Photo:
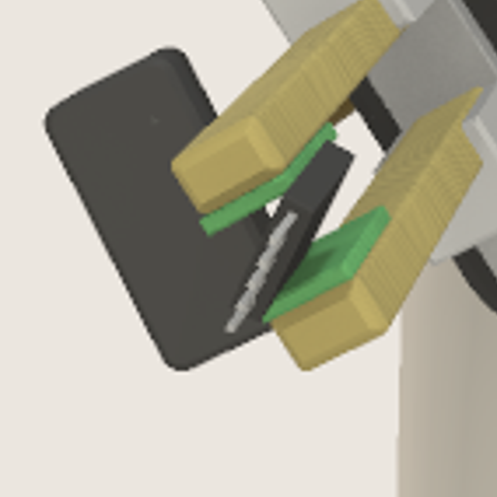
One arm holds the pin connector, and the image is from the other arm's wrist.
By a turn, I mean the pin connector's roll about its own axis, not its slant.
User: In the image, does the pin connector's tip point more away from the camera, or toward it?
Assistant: Toward
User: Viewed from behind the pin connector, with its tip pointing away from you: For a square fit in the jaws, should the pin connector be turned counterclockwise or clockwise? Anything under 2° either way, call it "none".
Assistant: Counterclockwise
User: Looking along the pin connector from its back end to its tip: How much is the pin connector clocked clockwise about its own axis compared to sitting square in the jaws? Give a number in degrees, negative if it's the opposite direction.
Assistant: 31
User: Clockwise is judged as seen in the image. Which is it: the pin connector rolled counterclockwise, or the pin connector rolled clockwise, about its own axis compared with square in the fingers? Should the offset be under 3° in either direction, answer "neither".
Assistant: Counterclockwise
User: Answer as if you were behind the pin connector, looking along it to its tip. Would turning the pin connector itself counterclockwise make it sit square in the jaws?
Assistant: Yes
